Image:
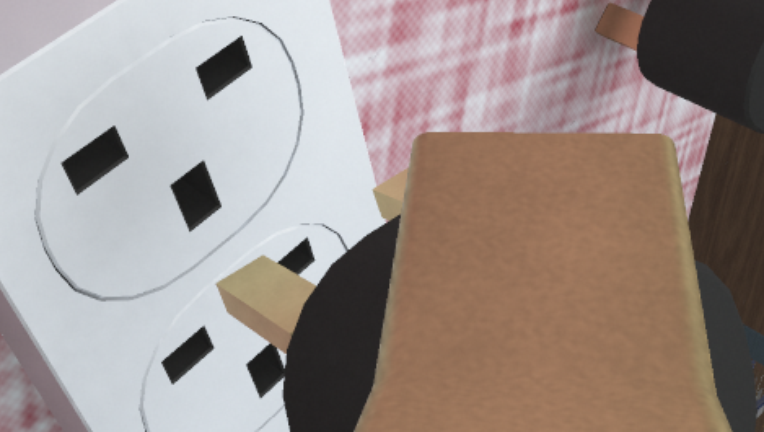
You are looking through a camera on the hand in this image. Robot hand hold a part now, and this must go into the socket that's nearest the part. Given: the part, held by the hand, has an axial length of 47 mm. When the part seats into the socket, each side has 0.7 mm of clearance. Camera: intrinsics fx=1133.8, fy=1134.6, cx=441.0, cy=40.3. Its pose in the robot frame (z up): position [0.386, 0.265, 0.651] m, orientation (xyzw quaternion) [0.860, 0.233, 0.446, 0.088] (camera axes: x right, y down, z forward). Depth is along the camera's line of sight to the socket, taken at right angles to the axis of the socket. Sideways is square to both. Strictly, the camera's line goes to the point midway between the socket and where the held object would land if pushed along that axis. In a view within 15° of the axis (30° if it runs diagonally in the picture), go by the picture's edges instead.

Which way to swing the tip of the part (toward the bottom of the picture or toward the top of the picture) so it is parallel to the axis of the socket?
Up
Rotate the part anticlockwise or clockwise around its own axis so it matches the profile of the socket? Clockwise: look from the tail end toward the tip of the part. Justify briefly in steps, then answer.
Across its tip, its midline runs from (247, 365) to (435, 242)
Matched to the socket, that would run from (253, 377) to (431, 231)
So it's rolled about 7° clockwise
Answer: Anticlockwise
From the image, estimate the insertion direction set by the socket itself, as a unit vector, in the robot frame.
[0.00, 0.00, -1.00]
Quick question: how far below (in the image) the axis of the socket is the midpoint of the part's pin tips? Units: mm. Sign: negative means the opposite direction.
2.3
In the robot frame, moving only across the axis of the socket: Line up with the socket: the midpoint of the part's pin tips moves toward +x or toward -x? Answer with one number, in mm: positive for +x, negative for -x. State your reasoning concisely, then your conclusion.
Move toward the bottom of the picture ≈ -2.3 mm, along [-0.20, -0.98, 0.00]
Move away from the viewer ≈ 0.9 mm, along [0.98, -0.20, 0.00]
x: -2.3 × -0.2 + 0.9 × 0.98 = 1.3 mm
Answer: 1.3
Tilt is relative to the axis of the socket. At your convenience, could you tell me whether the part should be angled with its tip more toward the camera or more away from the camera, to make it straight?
Toward
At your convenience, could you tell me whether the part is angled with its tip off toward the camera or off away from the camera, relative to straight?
Away
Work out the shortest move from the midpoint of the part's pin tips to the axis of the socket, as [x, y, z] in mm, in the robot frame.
[1.4, 2.0, 0.0]
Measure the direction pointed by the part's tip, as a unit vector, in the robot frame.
[0.32, -0.13, -0.94]
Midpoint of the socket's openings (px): (182, 160)
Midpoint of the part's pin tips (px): (346, 300)
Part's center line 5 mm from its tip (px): (368, 313)
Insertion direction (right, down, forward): [-0.73, -0.36, 0.59]
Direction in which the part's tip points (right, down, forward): [-0.58, -0.11, 0.80]
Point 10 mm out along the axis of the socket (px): (225, 191)
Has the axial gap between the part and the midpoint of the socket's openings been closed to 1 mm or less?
No
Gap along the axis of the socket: 37.0 mm
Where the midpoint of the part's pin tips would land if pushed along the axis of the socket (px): (168, 171)
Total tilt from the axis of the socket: 20 deg
